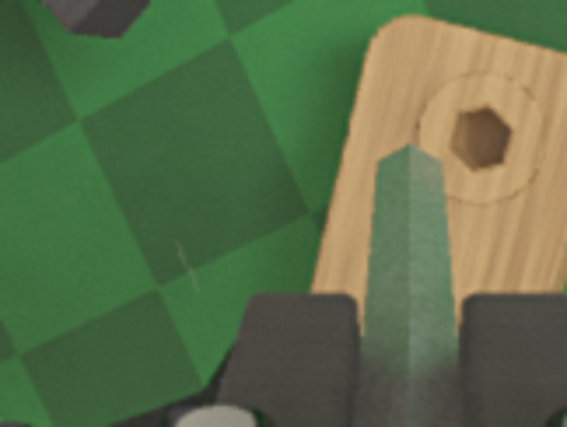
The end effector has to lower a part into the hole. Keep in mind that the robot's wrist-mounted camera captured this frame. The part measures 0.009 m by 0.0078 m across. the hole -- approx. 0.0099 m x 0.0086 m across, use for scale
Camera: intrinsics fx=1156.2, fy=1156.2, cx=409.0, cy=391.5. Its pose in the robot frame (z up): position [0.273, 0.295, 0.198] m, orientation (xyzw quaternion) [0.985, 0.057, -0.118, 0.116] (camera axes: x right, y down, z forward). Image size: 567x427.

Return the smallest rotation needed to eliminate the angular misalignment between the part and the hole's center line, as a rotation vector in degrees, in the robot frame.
[-14, -15, 0]

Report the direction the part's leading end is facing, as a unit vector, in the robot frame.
[-0.26, 0.24, -0.94]

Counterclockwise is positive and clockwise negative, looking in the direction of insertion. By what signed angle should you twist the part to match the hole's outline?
-13°

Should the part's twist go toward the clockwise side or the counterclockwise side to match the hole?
clockwise

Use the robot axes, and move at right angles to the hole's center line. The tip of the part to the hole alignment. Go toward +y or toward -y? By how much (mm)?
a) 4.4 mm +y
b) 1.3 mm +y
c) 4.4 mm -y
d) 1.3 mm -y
a

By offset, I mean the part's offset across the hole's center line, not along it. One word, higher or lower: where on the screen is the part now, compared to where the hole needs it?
lower

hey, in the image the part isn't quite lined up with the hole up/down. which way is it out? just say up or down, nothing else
down

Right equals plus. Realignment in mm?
1.4 mm

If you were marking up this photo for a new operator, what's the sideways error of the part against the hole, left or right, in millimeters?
Left, 1.4 mm

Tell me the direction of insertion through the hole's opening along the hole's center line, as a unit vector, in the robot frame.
[0.00, 0.00, -1.00]

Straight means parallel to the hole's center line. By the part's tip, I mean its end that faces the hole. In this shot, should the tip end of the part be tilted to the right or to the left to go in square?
It should be tilted to the right.

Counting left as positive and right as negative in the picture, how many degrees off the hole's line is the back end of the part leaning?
-14°

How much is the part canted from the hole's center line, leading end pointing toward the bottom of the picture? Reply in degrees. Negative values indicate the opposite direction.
-15

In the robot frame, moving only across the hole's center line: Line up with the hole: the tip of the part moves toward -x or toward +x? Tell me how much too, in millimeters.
1.0 mm +x
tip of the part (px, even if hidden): x=409, y=178
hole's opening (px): x=479, y=139
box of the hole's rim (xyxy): [448, 107, 510, 170]
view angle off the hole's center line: 11°
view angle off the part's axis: 18°

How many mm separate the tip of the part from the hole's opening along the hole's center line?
Hard to tell when looking along the axis: probably 22 to 40 mm. A look from the side would help.
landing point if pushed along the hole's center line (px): x=469, y=168
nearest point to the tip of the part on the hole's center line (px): x=420, y=141
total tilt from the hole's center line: 21°
